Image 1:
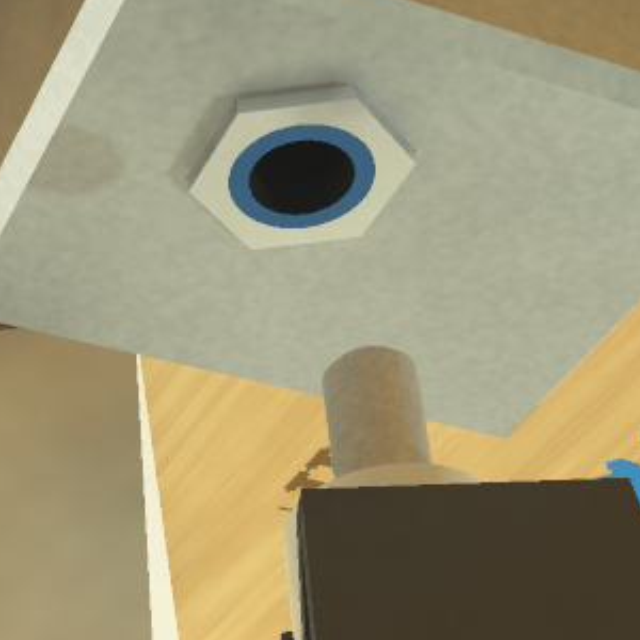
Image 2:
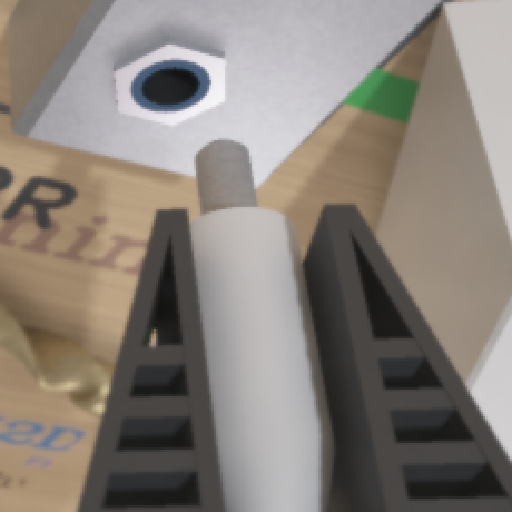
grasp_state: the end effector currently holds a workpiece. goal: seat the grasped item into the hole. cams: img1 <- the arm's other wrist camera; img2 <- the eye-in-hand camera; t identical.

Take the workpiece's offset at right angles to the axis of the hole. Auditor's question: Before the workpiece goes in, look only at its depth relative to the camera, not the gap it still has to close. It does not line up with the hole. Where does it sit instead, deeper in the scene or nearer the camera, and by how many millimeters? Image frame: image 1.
Deeper in the scene, 4.2 mm
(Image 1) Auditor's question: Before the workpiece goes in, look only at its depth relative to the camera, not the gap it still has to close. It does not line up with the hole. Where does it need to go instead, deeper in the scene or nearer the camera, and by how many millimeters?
Nearer the camera, 4.2 mm
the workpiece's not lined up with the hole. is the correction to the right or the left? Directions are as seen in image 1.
to the left
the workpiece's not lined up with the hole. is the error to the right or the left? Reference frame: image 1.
to the right
